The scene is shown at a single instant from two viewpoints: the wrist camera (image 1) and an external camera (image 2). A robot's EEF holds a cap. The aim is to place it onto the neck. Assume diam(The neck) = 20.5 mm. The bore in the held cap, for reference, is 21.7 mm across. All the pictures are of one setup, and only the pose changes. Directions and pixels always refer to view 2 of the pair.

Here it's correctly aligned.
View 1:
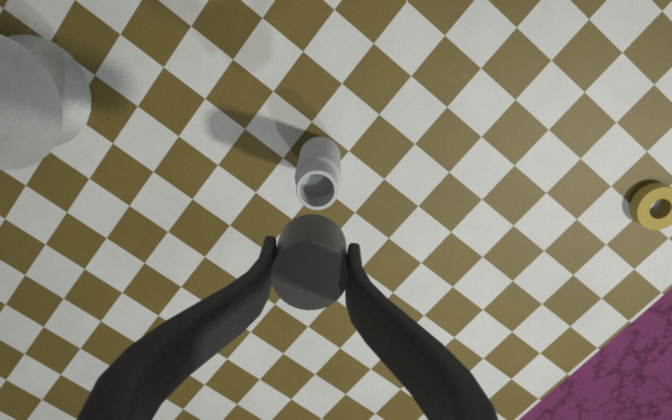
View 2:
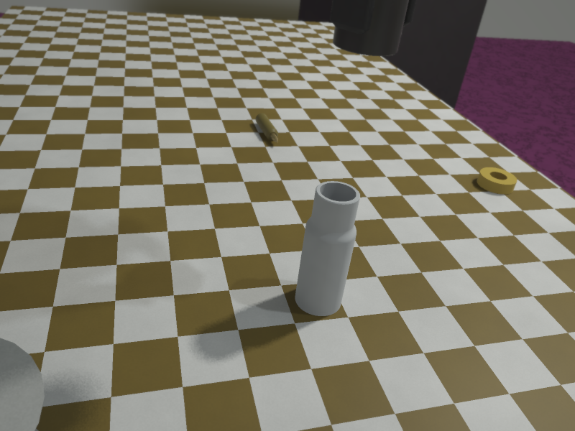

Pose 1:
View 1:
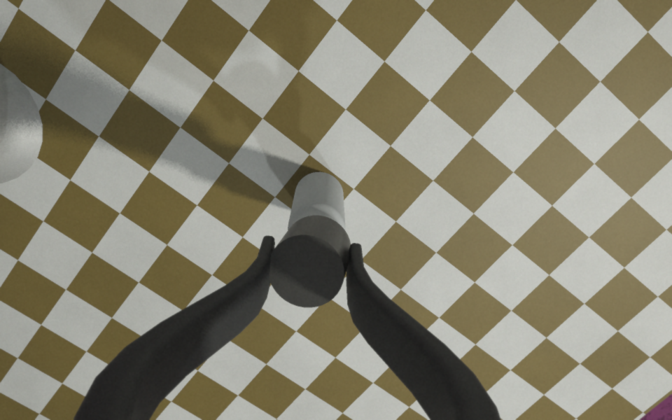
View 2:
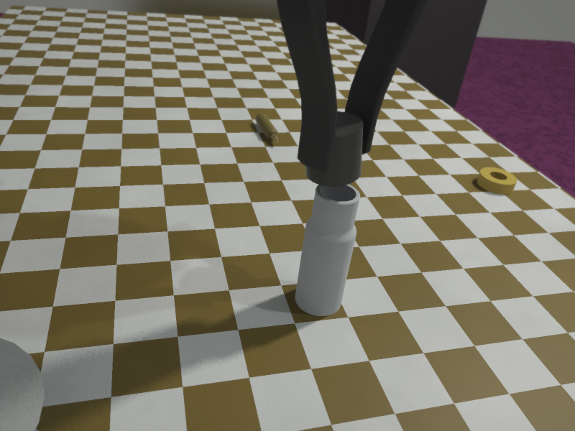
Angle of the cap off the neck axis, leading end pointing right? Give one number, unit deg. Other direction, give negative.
8

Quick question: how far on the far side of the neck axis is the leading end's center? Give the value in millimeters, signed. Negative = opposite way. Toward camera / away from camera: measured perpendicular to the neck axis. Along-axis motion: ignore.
3.1

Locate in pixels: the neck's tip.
(338, 191)

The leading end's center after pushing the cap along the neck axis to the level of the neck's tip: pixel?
(330, 187)
